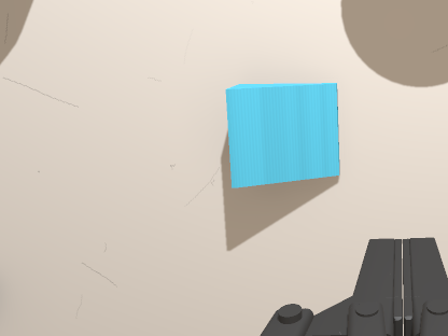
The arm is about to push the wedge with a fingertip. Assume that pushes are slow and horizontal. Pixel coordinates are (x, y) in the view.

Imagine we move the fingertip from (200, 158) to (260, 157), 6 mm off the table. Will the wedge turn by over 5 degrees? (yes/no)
yes
